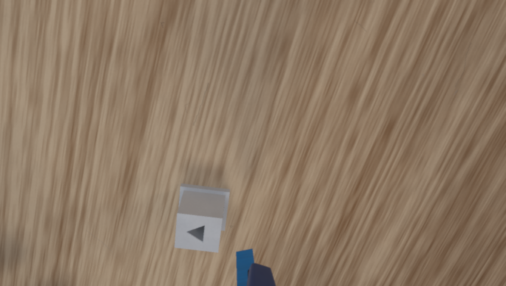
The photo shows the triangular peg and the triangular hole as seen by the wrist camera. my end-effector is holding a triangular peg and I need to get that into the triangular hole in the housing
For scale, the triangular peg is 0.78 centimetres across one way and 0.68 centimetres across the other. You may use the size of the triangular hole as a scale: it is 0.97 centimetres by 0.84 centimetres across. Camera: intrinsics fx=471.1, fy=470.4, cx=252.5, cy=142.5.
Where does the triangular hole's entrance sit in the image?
(198, 233)
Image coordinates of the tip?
(245, 254)
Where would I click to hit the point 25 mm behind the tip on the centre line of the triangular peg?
(246, 275)
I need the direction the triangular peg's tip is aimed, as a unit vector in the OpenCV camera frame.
[-0.04, -0.11, 0.99]
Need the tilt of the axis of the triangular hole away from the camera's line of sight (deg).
35.4°
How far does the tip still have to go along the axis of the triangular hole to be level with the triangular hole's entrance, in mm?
11.7 mm
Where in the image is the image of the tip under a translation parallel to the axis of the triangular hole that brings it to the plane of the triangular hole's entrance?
(245, 239)
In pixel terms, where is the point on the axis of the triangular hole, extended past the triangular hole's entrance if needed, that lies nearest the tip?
(195, 247)
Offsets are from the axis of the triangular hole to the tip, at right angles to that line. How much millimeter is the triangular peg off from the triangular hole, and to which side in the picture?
23.5 mm to the right
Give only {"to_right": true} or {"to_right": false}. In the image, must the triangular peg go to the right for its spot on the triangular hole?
{"to_right": false}
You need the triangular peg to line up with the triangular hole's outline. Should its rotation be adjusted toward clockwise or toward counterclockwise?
It should be adjusted toward counterclockwise.
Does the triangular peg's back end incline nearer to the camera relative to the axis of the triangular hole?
yes
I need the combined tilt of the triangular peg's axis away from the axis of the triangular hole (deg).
17.7°
